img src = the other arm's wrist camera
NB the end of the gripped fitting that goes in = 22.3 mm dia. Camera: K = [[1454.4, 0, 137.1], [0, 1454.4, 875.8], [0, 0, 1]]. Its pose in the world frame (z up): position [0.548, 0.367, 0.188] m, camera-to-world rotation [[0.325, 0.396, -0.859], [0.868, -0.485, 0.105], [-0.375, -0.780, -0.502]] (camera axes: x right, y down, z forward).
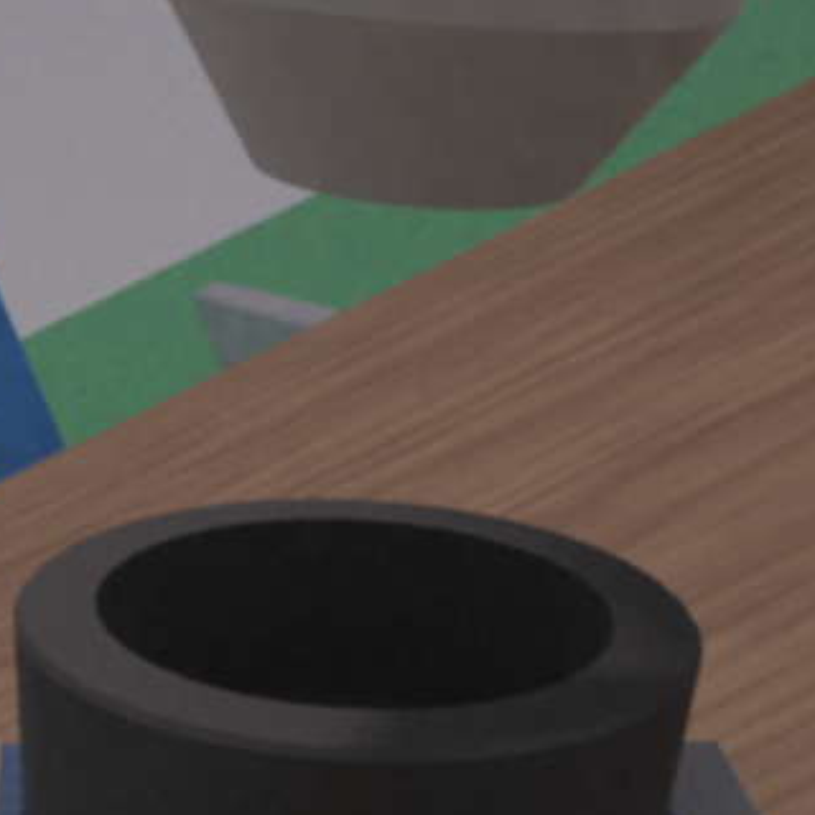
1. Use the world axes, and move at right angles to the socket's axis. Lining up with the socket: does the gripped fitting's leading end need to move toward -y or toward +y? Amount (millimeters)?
0.0 mm
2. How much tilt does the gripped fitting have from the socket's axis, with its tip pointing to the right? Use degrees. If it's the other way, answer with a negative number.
-4
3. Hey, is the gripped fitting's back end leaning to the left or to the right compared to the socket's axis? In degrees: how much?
4° right
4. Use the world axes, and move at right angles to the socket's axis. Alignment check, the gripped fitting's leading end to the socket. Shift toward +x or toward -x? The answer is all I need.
-x
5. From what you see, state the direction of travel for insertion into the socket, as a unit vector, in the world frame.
[-0.12, -0.36, -0.93]
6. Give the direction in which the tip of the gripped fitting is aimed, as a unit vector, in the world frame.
[-0.23, -0.36, -0.90]
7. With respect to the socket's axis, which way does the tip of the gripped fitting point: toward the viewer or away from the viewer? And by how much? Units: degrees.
5° away
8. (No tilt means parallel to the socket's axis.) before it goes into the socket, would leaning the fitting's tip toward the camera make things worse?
no
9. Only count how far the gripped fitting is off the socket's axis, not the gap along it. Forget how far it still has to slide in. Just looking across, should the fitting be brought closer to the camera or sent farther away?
farther away
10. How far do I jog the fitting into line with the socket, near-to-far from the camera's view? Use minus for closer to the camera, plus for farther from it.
+2.0 mm
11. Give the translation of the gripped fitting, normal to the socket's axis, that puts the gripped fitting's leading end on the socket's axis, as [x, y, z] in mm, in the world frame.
[-2.3, 0.0, 0.3]
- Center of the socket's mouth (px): [350, 599]
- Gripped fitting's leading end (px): [412, 169]
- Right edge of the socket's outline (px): [612, 615]
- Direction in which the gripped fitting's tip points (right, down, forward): [-0.05, 0.79, 0.61]
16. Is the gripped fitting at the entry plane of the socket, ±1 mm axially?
No
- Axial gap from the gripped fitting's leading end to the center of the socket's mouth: 19.6 mm
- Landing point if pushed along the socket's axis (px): [372, 616]
